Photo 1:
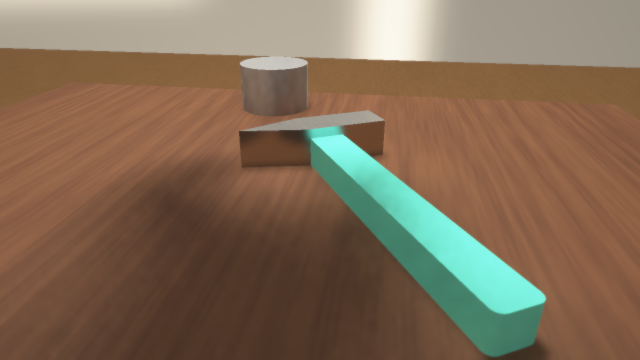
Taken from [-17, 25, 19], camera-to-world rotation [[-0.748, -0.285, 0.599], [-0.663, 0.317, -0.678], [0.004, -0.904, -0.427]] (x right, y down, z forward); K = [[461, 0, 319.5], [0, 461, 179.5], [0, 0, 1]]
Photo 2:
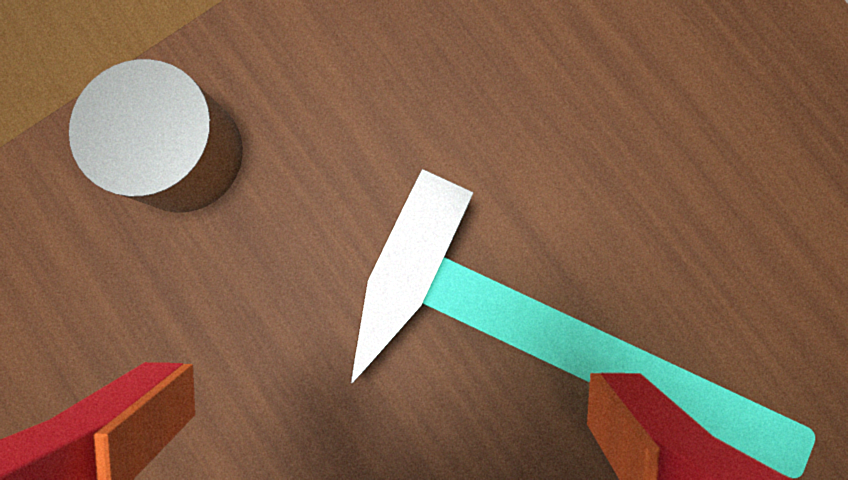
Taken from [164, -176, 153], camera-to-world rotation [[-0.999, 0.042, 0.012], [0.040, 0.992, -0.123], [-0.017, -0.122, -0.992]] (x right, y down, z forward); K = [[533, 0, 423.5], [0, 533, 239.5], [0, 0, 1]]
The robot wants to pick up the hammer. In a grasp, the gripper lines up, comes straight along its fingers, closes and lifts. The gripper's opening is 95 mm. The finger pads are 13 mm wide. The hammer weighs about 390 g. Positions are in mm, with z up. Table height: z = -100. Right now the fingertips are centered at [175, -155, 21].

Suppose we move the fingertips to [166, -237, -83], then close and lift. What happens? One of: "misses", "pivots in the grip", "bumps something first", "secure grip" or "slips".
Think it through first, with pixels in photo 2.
Open fingertips: [319, 168] and [529, 171]
Their height above the table: 17 mm
Way in: clear.
The fingers overlap it by 9 mm from their tips.
They meet a corner or a slope.
That's too steep for friction to hold.
Answer: slips

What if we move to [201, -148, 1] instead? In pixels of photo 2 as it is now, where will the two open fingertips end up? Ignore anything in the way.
[133, 408] and [475, 416]

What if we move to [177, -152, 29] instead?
[169, 409] and [591, 419]

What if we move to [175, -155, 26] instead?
[185, 392] and [594, 402]

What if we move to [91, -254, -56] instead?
[488, 103] and [724, 105]

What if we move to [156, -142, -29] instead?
[318, 403] and [606, 410]

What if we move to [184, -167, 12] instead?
[179, 338] and [543, 346]
